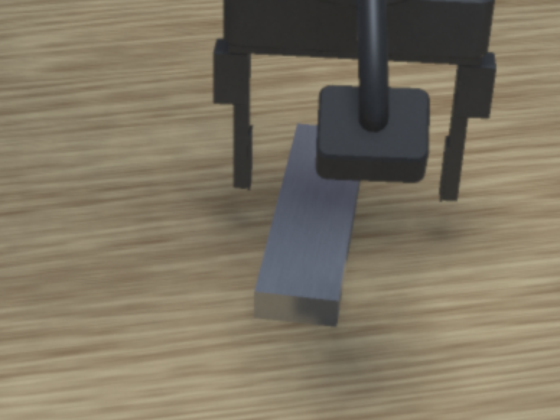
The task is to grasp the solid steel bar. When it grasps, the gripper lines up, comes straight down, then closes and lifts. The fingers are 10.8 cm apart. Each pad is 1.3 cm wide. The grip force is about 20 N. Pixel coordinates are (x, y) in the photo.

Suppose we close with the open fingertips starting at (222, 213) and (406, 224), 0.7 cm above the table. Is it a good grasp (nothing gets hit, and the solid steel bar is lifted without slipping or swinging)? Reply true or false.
true
